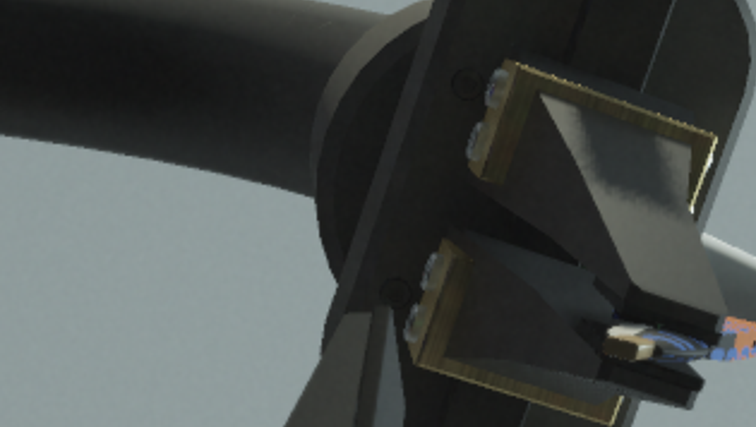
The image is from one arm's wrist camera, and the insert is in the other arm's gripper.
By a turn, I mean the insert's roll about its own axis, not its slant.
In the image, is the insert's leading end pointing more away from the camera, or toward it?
Toward
